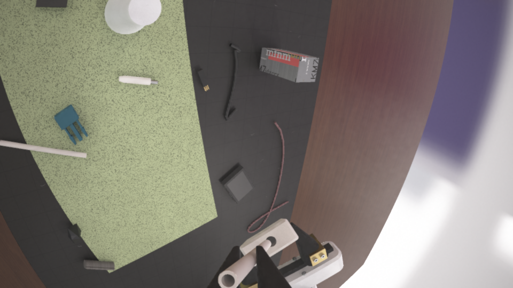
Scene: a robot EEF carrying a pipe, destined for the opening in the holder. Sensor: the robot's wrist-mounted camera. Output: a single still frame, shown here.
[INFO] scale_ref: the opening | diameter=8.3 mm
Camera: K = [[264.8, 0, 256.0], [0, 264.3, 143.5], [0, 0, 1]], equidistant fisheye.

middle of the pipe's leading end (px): (266, 243)
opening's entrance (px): (271, 241)
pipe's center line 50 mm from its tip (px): (258, 252)
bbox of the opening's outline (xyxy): [265, 236, 276, 246]
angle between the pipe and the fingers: 46.0°
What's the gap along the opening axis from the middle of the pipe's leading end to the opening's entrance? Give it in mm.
Can't tell exactly when looking along the axis: probably 0 to 19 mm. A look from the side would settle it.
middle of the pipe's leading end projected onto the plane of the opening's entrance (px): (266, 243)
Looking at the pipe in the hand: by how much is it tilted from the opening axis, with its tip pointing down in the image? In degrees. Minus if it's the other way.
0.2
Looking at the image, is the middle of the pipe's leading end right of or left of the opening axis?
left
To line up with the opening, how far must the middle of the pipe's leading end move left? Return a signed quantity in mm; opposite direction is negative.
-3.1
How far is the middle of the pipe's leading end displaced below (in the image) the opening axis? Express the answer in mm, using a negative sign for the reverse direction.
1.1
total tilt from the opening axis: 5.0°
